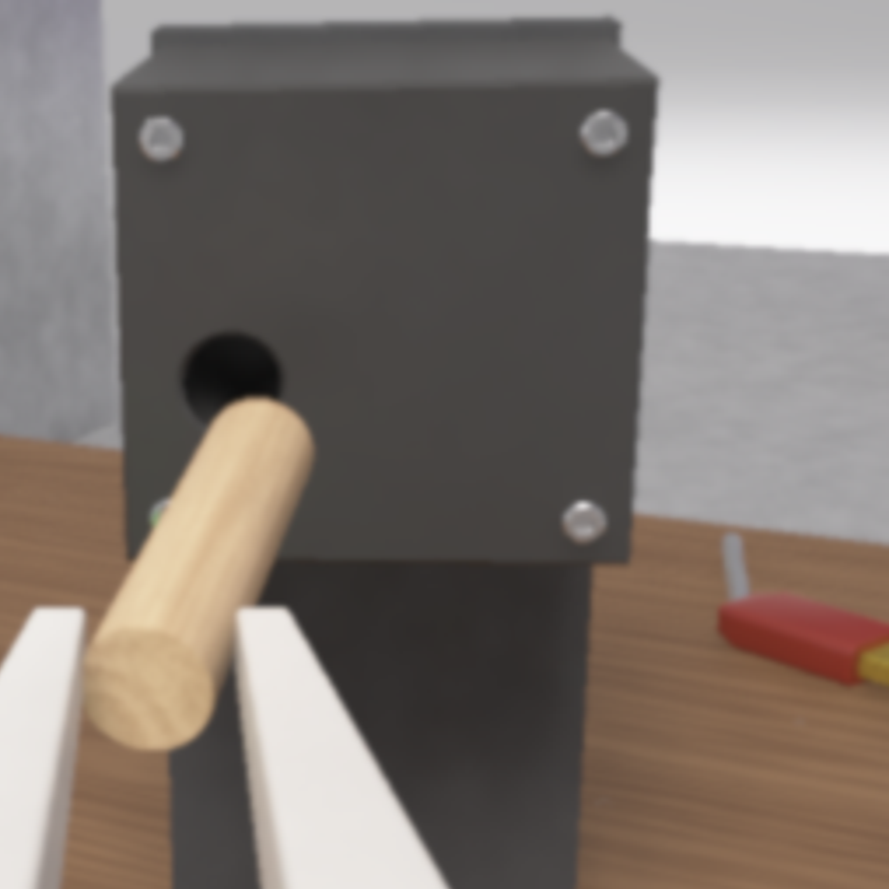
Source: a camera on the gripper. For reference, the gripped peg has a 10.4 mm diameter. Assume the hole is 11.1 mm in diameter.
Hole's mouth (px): [231, 386]
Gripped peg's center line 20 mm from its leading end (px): [220, 533]
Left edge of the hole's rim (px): [181, 385]
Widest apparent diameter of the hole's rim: 100 px
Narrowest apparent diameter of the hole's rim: 97 px
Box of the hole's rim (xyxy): [182, 337, 281, 434]
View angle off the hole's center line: 14 degrees
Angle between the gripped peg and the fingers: 17 degrees
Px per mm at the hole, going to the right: 9.0
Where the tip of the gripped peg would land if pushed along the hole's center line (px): [275, 380]
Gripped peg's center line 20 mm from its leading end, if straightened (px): [245, 512]
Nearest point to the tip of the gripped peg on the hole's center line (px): [209, 457]
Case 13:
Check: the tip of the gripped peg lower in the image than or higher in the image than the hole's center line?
Higher
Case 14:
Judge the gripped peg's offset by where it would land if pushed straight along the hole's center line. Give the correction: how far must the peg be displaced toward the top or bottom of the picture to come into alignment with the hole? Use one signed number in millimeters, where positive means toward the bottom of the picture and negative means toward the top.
+1 mm
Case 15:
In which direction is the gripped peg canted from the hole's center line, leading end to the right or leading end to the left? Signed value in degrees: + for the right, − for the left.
6
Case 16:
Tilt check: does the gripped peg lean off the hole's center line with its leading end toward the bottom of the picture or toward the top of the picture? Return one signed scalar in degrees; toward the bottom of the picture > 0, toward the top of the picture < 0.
-6
